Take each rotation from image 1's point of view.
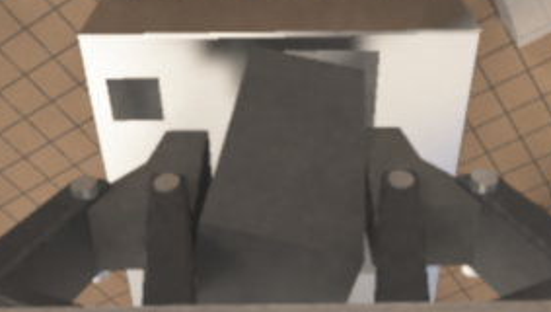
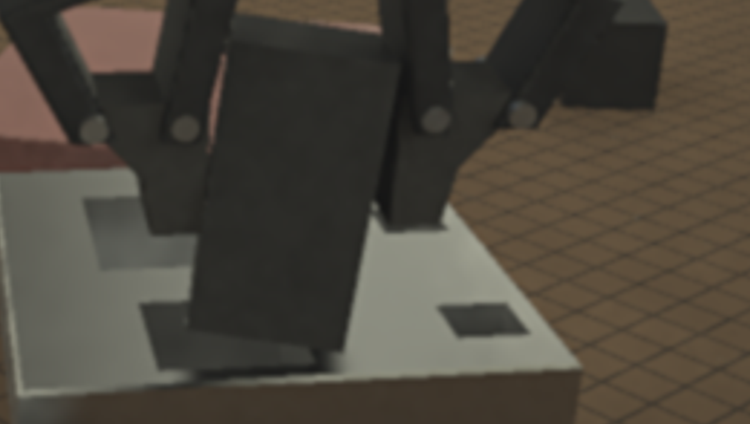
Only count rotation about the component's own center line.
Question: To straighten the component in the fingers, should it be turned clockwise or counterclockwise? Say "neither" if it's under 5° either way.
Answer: counterclockwise
